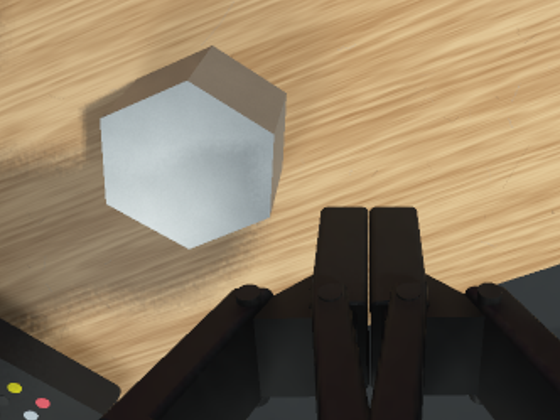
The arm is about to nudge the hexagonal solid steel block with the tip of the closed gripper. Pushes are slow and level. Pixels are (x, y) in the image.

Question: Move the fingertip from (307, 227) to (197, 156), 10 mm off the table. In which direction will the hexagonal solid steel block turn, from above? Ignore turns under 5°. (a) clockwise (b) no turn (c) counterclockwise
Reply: a
